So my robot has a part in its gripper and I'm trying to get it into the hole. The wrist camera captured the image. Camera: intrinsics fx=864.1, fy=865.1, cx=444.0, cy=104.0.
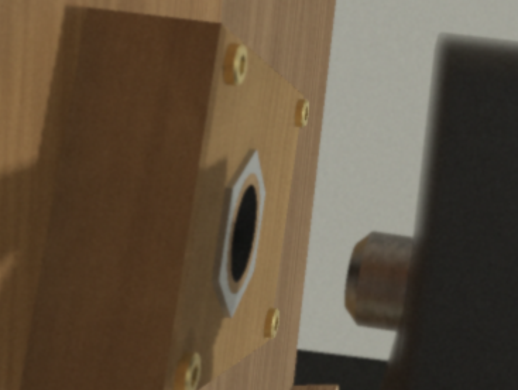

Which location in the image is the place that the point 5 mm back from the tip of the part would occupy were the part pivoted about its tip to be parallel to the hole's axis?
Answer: [378, 279]
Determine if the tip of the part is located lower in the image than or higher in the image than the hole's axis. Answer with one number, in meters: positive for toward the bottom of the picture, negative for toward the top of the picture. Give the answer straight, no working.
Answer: +0.0054
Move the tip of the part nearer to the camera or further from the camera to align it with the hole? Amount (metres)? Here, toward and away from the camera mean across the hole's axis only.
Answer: nearer, 0.0023 m
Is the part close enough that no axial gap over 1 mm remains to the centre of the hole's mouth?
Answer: no
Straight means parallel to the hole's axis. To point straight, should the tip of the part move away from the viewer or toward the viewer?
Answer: toward
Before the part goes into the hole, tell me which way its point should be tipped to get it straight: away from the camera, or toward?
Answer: Toward
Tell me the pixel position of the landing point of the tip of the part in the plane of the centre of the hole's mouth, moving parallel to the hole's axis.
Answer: [242, 262]
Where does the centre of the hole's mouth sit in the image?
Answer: [244, 232]
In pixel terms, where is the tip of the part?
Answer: [352, 275]
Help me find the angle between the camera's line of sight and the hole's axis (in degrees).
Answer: 77°
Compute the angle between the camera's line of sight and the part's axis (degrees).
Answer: 81°
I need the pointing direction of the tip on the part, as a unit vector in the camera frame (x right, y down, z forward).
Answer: [-0.99, -0.13, 0.08]
